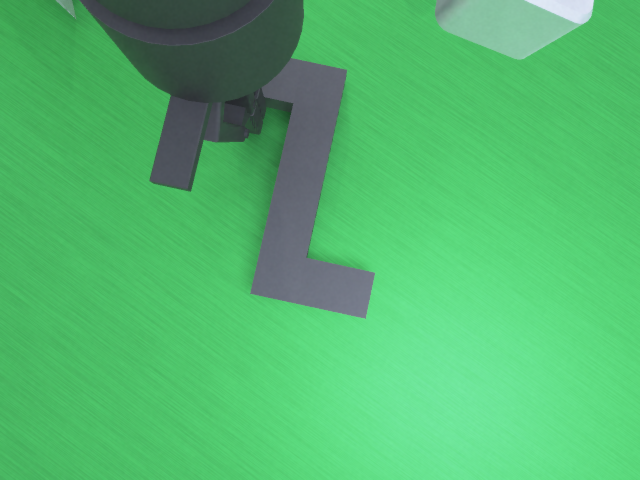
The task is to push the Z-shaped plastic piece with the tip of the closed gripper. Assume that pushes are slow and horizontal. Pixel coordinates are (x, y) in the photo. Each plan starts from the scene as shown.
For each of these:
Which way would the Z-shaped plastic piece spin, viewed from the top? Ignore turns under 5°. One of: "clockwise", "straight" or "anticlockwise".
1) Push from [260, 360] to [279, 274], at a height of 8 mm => straight
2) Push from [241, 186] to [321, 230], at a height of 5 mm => anticlockwise
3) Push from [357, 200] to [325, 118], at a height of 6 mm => anticlockwise
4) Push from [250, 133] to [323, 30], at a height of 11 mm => clockwise
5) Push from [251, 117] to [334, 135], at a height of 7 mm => clockwise
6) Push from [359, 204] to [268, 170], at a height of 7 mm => straight
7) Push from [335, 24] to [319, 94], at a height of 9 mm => straight
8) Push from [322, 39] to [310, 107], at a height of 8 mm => straight
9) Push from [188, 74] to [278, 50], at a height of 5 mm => clockwise
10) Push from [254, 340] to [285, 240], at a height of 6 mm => straight
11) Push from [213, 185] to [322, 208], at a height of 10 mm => anticlockwise
